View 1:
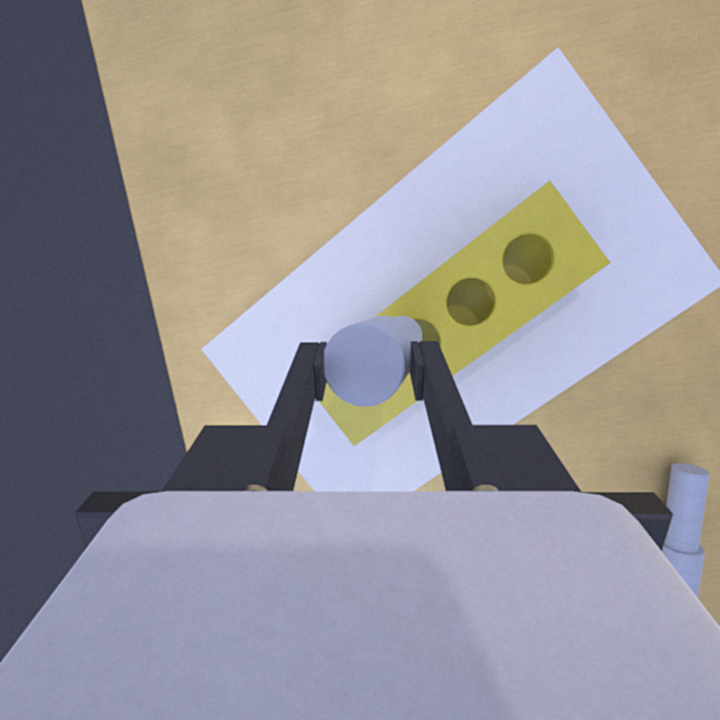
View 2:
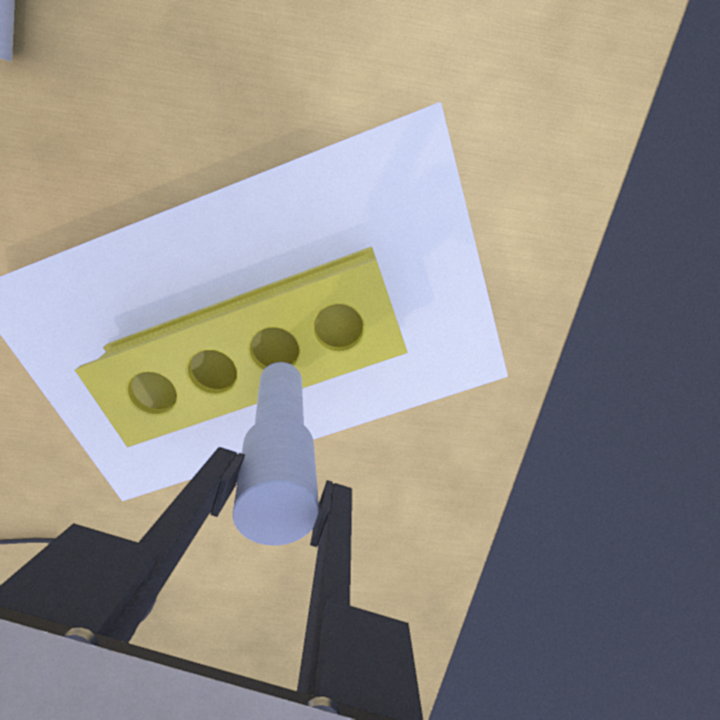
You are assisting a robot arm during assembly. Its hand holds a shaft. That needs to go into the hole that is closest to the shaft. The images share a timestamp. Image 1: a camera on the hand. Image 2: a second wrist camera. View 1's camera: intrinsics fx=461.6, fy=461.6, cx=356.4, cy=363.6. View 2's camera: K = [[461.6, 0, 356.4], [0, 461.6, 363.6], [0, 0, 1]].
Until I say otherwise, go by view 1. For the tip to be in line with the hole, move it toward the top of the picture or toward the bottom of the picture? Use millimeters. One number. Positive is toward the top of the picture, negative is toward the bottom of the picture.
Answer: -5

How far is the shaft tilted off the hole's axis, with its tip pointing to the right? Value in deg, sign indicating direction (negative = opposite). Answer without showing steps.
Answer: 5.9
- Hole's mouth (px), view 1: (416, 342)
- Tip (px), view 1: (402, 336)
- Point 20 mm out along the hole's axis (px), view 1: (416, 347)
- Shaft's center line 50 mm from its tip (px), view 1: (383, 349)
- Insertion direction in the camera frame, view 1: [0.13, -0.16, 0.98]
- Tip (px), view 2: (281, 381)
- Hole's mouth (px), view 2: (274, 351)
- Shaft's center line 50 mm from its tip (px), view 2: (278, 443)
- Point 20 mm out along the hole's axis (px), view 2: (268, 368)
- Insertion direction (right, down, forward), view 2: [-0.03, -0.41, 0.91]
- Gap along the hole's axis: 19 mm
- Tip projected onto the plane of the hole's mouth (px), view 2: (285, 364)
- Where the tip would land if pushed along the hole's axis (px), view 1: (403, 332)
